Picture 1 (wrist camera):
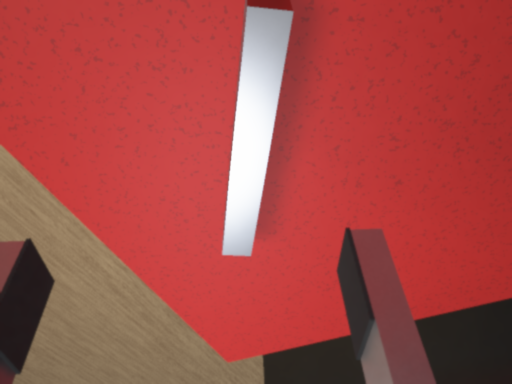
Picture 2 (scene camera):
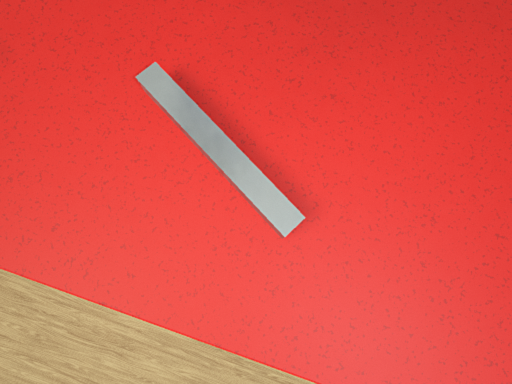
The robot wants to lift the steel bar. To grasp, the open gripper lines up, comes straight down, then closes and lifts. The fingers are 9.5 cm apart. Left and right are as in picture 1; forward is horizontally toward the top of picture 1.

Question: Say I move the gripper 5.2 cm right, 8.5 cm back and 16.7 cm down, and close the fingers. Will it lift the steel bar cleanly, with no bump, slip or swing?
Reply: Yes

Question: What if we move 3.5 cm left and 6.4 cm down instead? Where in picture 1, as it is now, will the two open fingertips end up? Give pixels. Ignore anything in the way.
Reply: (9, 142) and (231, 136)

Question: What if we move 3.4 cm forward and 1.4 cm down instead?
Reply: (18, 147) and (347, 138)
